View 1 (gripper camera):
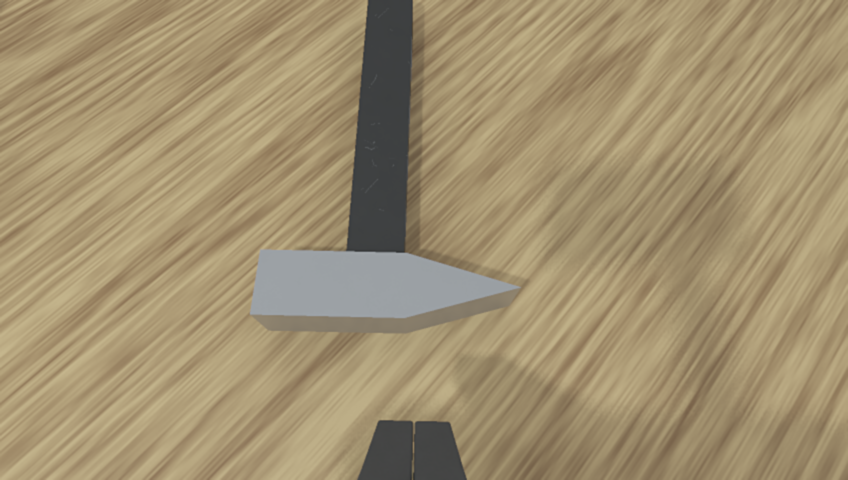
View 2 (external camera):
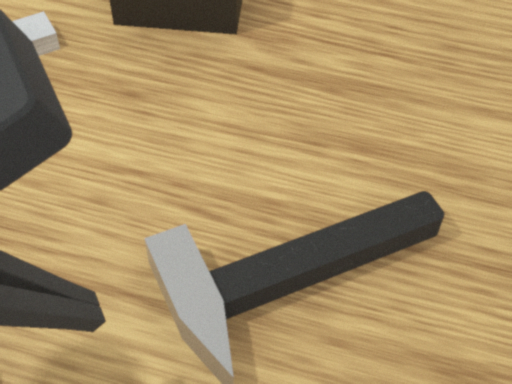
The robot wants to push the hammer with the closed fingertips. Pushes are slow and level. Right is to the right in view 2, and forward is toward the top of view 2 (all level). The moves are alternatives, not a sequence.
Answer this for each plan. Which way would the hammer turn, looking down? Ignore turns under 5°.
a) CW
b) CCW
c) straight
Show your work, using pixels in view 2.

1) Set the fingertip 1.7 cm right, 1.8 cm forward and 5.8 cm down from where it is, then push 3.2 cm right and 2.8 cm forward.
Center of mass: [204, 292]
Path: [143, 334] to [203, 291]
Looking along the push, its line passes 0.1 cm left of the center of mass.
That leaves almost no lever to turn it.
Answer: c

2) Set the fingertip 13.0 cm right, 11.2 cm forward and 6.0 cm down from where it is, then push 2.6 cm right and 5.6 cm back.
Center of mass: [204, 292]
Path: [335, 203] to [384, 279]
Looking along the push, its line passes 10.1 cm left of the center of mass.
Pushing on the left turns it clockwise.
Answer: a

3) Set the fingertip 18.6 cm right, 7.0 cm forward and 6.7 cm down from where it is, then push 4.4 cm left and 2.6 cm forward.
Center of mass: [204, 292]
Path: [430, 266] to [355, 231]
Looking along the push, its line passes 9.0 cm right of the center of mass.
Pushing on the right turns it counterclockwise.
Answer: b

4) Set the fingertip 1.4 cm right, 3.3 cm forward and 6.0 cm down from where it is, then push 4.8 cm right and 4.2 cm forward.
Center of mass: [204, 292]
Path: [142, 312] to [227, 251]
Looking along the push, its line passes 1.3 cm left of the center of mass.
Pushing on the left turns it clockwise.
Answer: a

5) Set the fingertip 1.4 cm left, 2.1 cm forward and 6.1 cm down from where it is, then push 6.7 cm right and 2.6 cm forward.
Center of mass: [204, 292]
Path: [90, 331] to [210, 292]
The line of the push goes through the center of mass.
That leaves almost no lever to turn it.
Answer: c
